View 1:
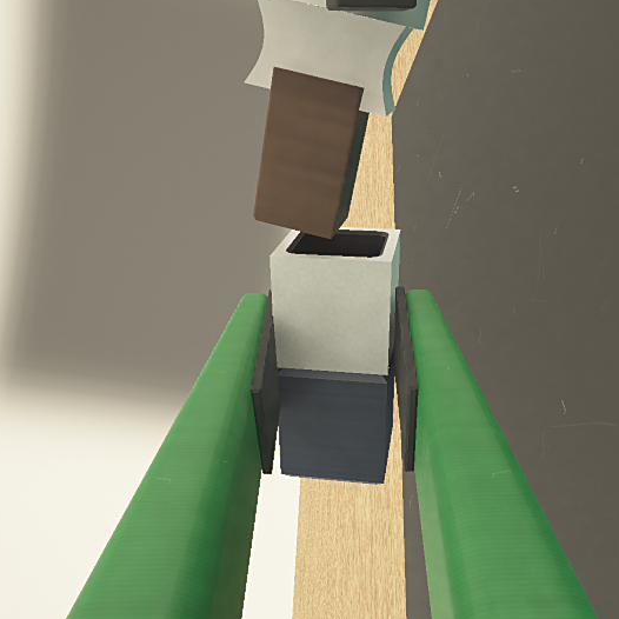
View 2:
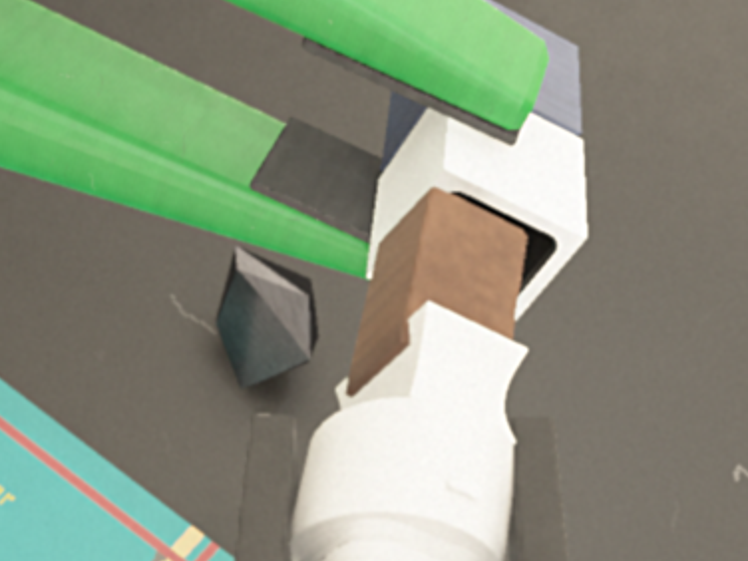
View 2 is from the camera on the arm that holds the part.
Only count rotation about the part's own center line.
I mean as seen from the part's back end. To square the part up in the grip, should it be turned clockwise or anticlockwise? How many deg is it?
Anticlockwise, 29.1°
